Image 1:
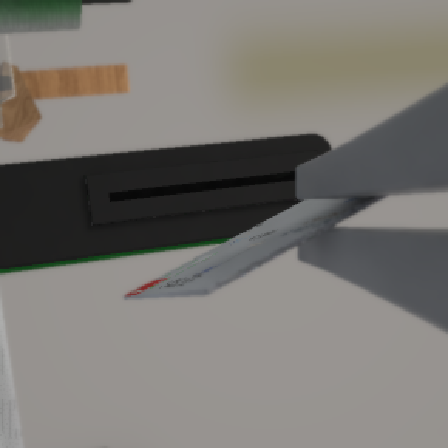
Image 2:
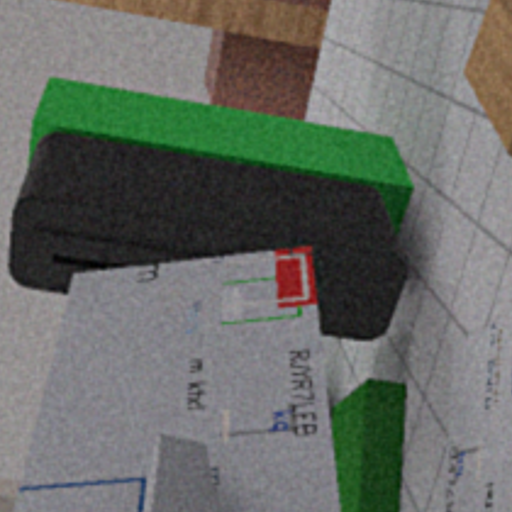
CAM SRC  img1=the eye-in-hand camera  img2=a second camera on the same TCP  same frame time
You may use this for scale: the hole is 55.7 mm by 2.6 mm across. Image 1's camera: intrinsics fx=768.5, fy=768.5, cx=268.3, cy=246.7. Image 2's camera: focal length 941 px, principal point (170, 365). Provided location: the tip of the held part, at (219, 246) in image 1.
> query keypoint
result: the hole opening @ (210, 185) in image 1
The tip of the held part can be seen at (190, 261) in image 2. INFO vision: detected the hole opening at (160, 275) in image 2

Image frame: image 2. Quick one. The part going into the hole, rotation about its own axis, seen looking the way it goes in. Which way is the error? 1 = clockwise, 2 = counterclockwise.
2
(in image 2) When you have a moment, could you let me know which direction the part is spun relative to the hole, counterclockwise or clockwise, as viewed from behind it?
Counterclockwise
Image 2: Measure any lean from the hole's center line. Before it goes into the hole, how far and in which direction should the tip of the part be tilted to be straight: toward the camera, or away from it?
3° away from the camera
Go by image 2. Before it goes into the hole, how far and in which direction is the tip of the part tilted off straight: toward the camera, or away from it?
3° toward the camera
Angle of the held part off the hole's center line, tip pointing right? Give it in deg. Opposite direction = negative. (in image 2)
2
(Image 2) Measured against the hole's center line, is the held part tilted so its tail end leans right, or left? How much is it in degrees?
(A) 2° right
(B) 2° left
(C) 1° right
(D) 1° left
B
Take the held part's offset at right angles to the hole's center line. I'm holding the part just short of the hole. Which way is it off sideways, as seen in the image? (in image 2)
Right.
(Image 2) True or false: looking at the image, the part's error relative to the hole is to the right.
True
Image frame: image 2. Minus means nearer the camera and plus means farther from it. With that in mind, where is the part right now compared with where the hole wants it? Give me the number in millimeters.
-16.1 mm
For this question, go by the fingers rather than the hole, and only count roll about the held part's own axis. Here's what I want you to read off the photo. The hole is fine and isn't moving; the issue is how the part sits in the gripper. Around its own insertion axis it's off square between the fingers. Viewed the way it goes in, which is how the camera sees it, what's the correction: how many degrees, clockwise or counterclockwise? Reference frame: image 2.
25 degrees clockwise
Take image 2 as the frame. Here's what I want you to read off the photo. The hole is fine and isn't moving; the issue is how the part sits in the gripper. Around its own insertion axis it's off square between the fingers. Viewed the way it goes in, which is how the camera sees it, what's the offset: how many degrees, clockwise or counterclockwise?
25 degrees counterclockwise
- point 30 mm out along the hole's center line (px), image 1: (237, 174)
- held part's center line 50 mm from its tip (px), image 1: (285, 227)
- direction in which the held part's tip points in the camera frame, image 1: [-0.31, 0.07, 0.95]
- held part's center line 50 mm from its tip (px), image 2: (178, 406)
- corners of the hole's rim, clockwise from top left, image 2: (52, 253), (269, 288), (266, 297), (51, 262)
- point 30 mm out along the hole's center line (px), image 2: (156, 341)
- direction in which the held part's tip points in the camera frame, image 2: [0.06, -0.62, 0.78]
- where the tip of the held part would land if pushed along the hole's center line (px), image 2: (190, 219)
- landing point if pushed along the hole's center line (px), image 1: (202, 248)
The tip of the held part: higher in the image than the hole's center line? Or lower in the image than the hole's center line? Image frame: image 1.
lower
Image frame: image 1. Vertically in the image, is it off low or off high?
Low
